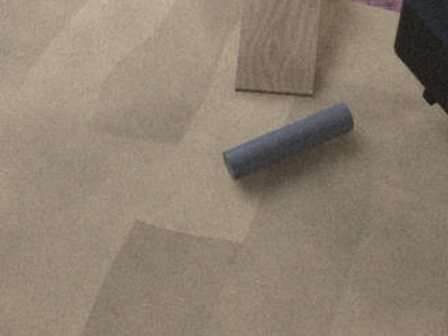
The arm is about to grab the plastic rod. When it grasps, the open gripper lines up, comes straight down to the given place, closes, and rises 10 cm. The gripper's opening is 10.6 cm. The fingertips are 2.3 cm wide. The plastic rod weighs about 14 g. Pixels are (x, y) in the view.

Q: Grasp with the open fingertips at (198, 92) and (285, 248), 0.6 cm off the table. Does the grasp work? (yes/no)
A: yes
